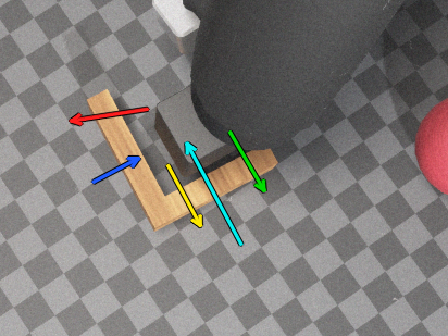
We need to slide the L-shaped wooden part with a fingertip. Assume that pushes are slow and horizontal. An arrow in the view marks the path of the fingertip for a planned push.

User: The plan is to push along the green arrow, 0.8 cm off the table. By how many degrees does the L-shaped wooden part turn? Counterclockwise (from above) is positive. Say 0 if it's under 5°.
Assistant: -28
